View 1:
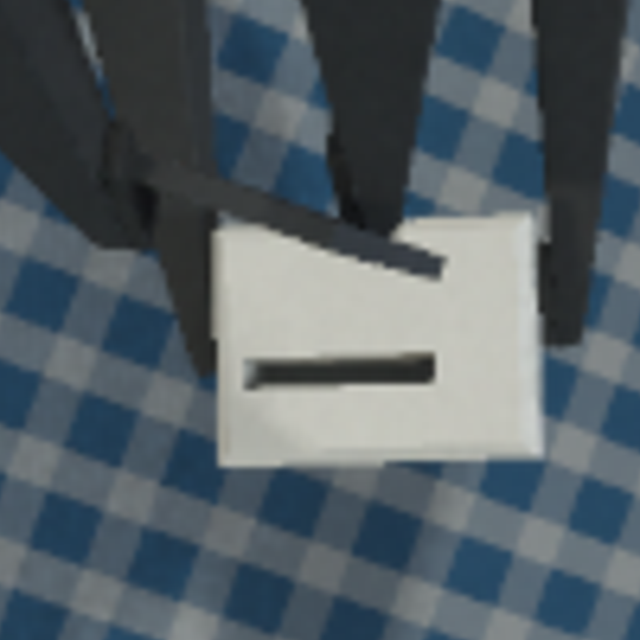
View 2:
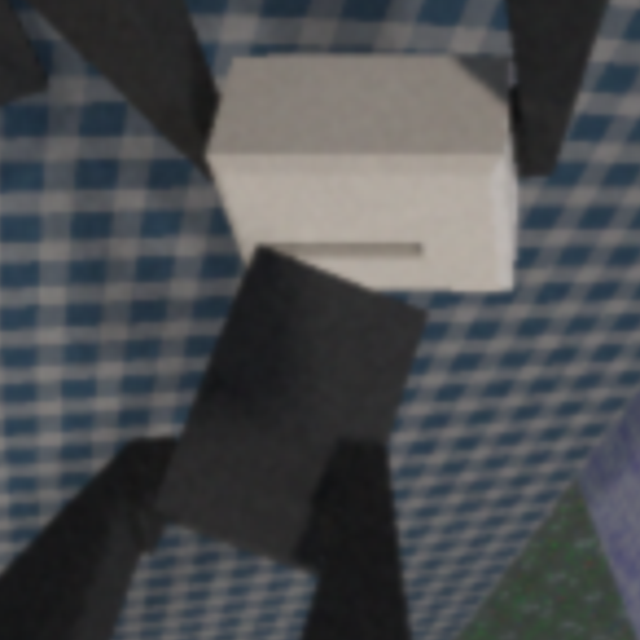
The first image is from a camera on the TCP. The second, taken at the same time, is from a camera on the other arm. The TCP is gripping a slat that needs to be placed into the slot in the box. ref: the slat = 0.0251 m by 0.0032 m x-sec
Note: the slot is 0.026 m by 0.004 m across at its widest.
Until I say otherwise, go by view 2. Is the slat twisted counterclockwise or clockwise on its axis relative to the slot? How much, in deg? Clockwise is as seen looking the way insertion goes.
22.8° clockwise
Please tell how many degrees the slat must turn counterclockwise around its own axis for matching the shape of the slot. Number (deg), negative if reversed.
22.8
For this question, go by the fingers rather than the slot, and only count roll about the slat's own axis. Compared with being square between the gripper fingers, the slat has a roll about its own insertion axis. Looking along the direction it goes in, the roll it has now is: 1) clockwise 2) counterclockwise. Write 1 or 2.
1
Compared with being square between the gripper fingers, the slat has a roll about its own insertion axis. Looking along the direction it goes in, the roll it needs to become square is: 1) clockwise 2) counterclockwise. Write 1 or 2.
2
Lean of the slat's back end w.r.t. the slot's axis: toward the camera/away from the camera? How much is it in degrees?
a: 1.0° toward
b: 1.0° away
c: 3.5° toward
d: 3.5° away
d
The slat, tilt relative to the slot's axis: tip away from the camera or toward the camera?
Toward
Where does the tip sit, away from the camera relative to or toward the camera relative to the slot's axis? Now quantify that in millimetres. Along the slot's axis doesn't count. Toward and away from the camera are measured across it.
16.5 mm toward
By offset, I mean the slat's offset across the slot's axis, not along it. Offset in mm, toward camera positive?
16.5 mm
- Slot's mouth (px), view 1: (338, 370)
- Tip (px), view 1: (352, 236)
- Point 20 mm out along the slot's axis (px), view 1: (312, 362)
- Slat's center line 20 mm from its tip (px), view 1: (294, 218)
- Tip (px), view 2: (341, 281)
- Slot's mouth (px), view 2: (340, 250)
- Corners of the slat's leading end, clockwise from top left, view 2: (257, 241), (429, 311), (423, 321), (253, 253)
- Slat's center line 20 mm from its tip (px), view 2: (295, 411)
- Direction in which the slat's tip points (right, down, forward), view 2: [0.18, -0.84, 0.50]
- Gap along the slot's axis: 16.8 mm
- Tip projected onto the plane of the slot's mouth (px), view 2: (356, 184)
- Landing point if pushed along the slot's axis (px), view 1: (371, 252)
